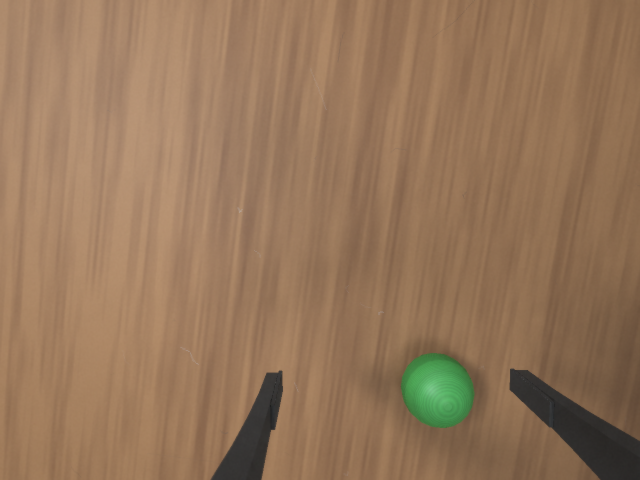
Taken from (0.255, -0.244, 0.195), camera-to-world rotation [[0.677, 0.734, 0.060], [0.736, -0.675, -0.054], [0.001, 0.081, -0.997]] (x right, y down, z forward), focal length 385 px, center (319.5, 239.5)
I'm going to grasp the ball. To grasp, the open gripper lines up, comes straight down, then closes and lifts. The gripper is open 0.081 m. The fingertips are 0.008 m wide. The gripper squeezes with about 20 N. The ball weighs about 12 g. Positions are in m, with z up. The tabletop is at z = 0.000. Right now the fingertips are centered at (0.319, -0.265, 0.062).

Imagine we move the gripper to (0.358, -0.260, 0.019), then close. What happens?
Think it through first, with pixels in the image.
Open fingertips: (356, 392) and (526, 391)
Their height above the table: 0.019 m
Way in: clear.
The fingers overlap it by 0.014 m from their tips.
Width at the pads: 0.032 m
Once gripped, the pads press on it about 10° from head-on.
Weight: about 12 g
Center of mass: (436, 389), 0.000 m horizontally from the middle of where it's gripped
The pads can hold that.
Answer: It's held firmly, and lifts cleanly.

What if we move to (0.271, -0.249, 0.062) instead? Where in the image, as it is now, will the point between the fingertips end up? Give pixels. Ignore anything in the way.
(339, 252)

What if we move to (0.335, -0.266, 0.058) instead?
(418, 407)

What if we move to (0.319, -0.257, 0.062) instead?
(413, 364)

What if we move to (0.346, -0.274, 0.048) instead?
(417, 426)

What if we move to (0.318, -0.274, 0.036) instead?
(366, 364)

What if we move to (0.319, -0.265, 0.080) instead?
(407, 405)
